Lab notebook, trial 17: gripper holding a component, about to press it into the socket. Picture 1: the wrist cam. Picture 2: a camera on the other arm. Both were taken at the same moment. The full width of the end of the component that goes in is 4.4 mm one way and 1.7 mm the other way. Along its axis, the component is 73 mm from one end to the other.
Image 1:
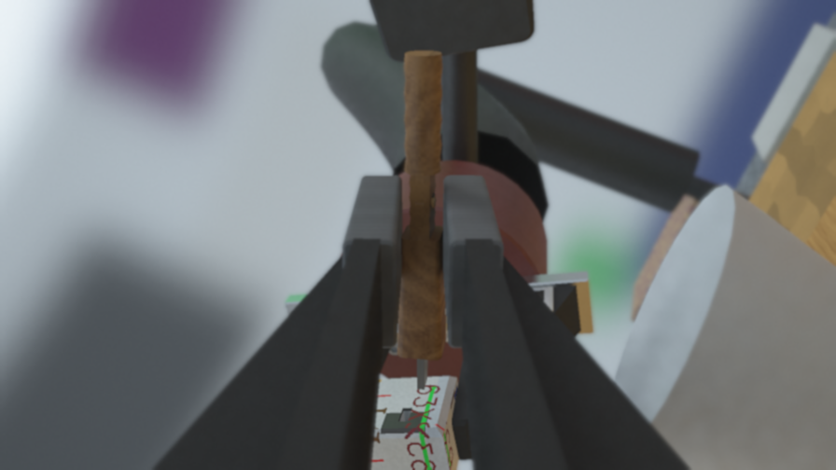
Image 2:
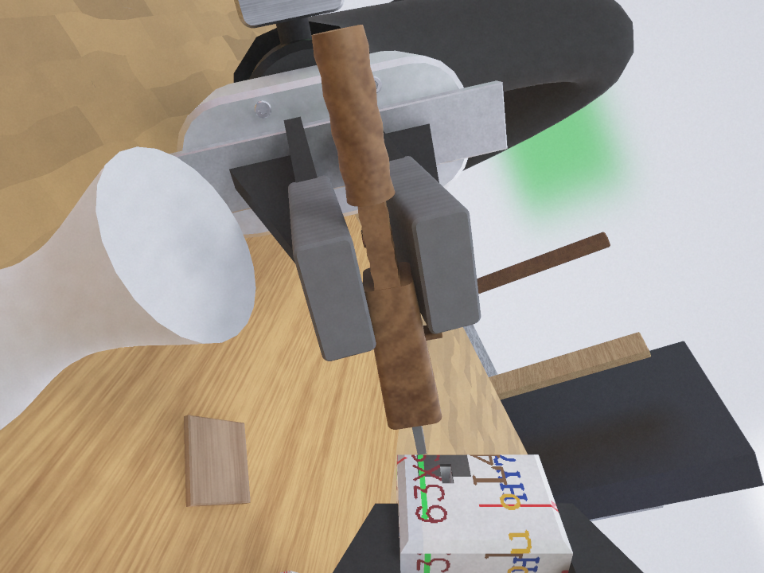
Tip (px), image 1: [422, 383]
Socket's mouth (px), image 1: [405, 414]
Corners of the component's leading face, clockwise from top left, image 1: [420, 378], [427, 378], [424, 390], [416, 389]
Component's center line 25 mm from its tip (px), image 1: [422, 285]
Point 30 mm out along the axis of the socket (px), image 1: [379, 299]
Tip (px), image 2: [421, 446]
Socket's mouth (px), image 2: [446, 473]
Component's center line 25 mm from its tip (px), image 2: [399, 339]
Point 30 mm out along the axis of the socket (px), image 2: [456, 348]
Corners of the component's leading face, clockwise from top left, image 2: [415, 438], [424, 437], [426, 454], [417, 455]
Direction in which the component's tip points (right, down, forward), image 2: [0.18, 0.87, 0.46]
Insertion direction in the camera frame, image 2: [0.00, 0.89, 0.47]
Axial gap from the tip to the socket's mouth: 7.8 mm
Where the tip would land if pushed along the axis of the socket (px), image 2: [419, 475]
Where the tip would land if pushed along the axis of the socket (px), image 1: [428, 412]
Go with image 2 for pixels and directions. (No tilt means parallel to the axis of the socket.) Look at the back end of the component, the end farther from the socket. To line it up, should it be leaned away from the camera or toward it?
Away
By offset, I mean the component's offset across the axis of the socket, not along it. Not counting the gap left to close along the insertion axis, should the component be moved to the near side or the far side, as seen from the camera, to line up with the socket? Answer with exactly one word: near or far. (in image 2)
far
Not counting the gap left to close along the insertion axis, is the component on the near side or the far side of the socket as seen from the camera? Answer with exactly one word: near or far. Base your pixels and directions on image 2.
near
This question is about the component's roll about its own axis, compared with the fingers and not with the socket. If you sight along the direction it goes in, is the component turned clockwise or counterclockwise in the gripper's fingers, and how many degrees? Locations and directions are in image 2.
Clockwise, 9 degrees
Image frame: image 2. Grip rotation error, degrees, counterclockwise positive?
-9°
